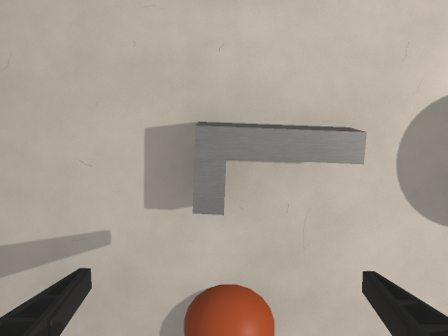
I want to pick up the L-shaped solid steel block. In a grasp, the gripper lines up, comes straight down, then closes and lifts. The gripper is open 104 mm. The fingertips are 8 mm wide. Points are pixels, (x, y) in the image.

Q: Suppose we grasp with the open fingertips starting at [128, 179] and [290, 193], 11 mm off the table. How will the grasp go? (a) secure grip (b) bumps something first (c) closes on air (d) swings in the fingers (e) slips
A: a
